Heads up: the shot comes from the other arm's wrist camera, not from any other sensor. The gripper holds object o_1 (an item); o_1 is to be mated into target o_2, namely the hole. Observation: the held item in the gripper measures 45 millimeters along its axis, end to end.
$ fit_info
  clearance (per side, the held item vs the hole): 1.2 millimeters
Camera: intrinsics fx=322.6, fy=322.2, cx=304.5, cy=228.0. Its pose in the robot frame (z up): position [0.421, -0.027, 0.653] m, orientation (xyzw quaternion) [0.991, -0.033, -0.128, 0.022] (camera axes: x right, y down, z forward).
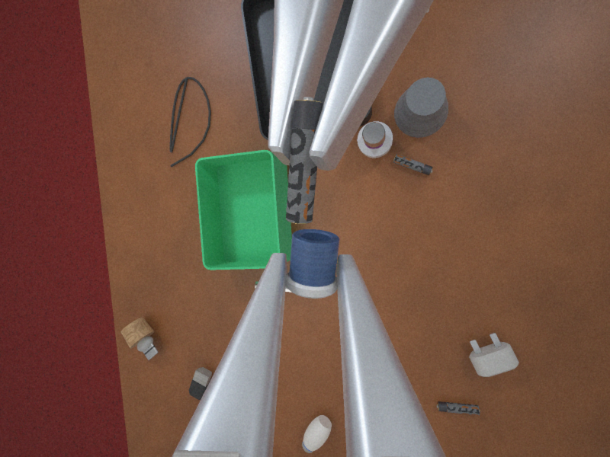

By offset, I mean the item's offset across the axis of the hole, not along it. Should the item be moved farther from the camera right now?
Yes

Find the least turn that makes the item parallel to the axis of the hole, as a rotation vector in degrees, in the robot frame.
[0, 0, 0]

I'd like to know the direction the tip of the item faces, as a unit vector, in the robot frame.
[-0.21, -0.96, -0.20]

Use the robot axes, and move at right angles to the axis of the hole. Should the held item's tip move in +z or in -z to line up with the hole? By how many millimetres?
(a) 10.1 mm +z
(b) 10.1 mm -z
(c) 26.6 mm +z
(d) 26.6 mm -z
b

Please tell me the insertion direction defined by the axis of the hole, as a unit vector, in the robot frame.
[-0.21, -0.96, -0.20]

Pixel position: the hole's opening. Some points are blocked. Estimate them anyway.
(315, 235)

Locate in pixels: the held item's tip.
(299, 220)

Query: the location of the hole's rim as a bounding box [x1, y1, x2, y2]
[301, 231, 330, 240]

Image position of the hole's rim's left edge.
(301, 234)

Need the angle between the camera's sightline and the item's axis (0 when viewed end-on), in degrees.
75

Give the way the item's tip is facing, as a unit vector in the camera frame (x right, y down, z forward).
[-0.08, 0.96, 0.28]

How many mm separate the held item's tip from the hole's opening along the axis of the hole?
8.4 mm

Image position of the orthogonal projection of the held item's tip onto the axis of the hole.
(317, 216)

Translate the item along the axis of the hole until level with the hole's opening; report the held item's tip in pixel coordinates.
(297, 240)
